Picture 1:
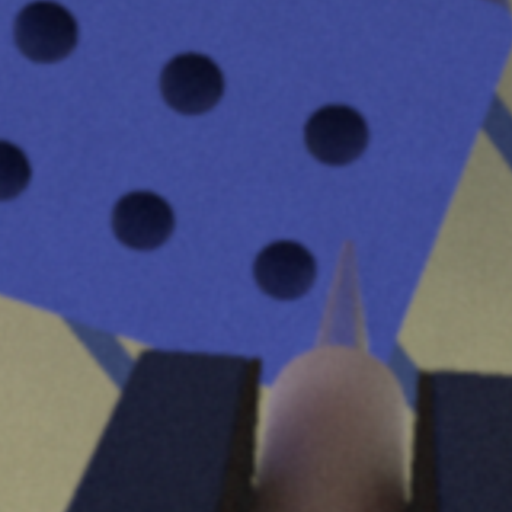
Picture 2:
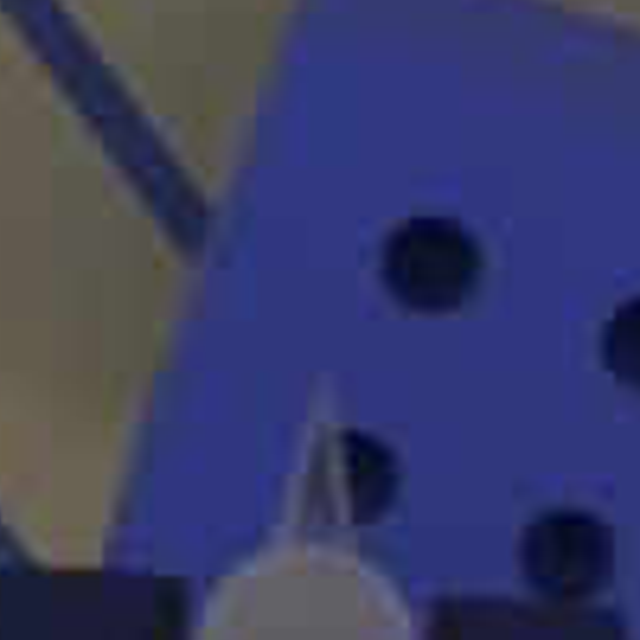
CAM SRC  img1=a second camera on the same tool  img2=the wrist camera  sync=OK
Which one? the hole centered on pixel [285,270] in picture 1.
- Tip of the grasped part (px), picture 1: [348, 245]
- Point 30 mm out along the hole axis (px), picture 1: [268, 388]
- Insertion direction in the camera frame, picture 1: [0.01, -0.24, 0.97]
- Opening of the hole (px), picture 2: [430, 264]
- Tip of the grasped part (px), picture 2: [324, 390]
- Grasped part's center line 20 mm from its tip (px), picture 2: [316, 496]
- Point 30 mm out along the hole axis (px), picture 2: [435, 386]
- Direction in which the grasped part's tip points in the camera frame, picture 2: [0.01, -0.21, 0.98]
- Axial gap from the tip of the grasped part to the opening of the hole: 9.1 mm
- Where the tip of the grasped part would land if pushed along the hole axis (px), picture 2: [327, 353]
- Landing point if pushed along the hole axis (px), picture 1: [350, 215]
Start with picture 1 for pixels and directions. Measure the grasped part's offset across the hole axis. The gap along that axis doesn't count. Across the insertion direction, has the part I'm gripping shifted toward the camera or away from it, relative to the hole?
It has shifted toward the camera.
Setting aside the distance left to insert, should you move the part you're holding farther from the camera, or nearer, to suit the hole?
Farther
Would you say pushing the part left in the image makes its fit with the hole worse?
No
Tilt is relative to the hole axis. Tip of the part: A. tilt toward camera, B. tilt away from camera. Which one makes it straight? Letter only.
A
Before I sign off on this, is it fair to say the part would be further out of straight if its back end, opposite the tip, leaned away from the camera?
No
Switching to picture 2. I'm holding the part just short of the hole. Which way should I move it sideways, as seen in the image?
Right.
